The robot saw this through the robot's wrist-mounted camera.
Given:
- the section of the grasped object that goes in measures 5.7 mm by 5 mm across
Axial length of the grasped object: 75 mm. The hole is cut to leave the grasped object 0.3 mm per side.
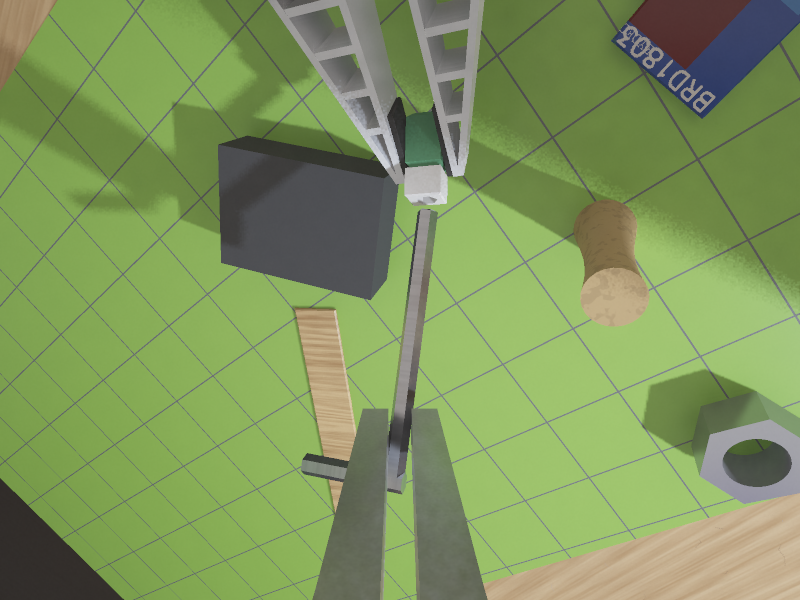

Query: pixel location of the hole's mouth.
x=426, y=200

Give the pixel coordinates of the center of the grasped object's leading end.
x=427, y=211

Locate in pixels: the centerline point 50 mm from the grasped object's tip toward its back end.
x=404, y=395

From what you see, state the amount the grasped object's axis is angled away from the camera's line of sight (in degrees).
74.5°

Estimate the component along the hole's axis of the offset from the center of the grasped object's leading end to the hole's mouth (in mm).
2.3 mm

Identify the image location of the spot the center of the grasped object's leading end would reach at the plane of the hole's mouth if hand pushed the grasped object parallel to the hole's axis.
x=428, y=202

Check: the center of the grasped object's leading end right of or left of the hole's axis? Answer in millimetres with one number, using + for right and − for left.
0.5

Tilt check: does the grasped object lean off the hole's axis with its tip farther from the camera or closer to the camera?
closer

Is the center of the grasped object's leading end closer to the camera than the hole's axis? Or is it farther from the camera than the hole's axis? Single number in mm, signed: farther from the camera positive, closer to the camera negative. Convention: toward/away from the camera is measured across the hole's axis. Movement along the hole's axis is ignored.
2.2

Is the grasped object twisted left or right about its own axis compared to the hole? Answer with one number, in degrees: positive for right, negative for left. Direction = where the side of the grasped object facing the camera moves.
0.2

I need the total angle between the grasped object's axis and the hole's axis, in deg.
6.7°
